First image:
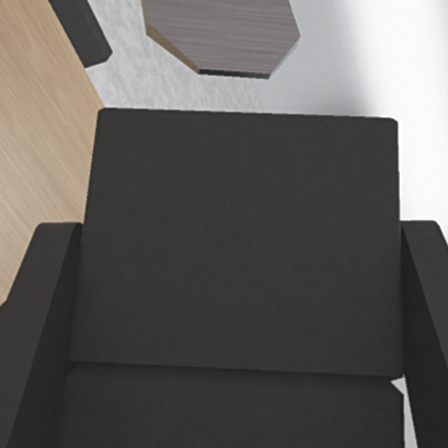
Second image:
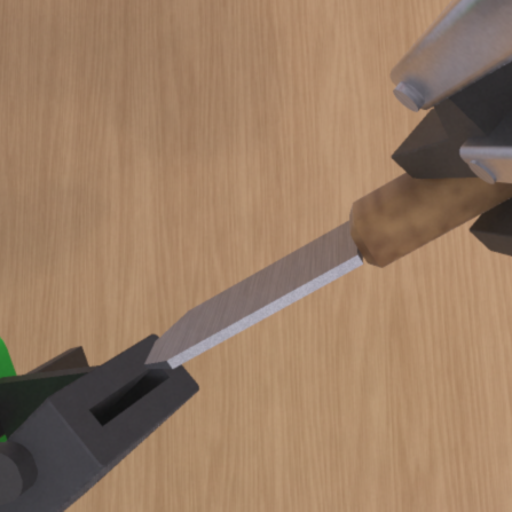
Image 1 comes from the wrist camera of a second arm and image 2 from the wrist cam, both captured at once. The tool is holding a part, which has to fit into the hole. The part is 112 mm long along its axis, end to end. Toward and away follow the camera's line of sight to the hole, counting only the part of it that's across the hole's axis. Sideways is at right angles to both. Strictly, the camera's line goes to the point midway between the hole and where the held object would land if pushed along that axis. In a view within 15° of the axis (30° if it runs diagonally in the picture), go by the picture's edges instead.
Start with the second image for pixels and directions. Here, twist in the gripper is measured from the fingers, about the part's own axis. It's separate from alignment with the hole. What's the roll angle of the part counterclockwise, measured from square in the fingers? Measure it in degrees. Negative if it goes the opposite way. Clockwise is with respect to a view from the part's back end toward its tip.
1
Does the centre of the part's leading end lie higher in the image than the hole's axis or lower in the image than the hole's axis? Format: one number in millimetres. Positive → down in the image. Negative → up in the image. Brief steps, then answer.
Tip at [151, 354], hole at [132, 392]
Gap along the axis ≈ 9.0 mm
Pushed straight in, it lands at [128, 376]
Its miss has a component of 13.6 px up in the image
Scale that way ≈ 4.45 px/mm
Offset = 13.6 / 4.45 = 3.1 mm
Final answer: -3.1
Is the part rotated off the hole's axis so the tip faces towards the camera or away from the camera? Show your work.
If it were straight, the part would be seen about 51° from end-on
It's seen about 64° from end-on
Its back end leans 64 - 51 = 13° away from the camera, so its tip points towards the camera
Final answer: towards
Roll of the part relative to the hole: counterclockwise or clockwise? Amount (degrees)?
17° counterclockwise
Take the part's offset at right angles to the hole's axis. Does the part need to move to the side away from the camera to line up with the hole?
No
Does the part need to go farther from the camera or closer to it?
Closer to the camera, by 2.6 mm.
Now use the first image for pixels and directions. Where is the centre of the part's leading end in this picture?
[235, 74]
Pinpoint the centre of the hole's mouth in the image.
[248, 142]
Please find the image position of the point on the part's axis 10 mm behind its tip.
[223, 26]
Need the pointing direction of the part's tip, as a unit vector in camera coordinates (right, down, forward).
[0.18, 0.87, -0.46]
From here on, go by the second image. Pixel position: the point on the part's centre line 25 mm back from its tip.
[245, 301]
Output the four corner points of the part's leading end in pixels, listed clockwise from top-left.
[155, 341], [158, 344], [147, 368], [144, 364]
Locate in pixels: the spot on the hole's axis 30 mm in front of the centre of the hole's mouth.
[214, 313]
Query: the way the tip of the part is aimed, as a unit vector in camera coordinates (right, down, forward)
[-0.86, 0.49, 0.17]
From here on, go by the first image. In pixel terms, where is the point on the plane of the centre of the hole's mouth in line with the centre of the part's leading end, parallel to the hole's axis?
[231, 131]
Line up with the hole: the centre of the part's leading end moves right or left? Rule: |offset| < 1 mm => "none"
right
